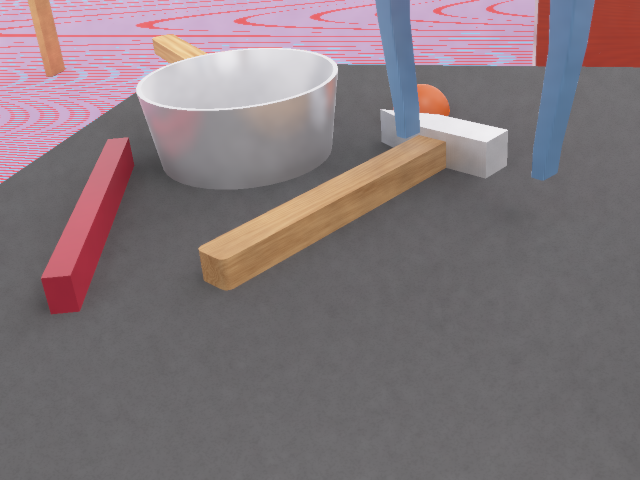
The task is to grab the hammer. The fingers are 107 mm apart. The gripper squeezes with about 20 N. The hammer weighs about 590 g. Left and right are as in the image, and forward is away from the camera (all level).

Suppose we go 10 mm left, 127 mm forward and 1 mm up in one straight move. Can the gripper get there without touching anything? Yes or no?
Yes
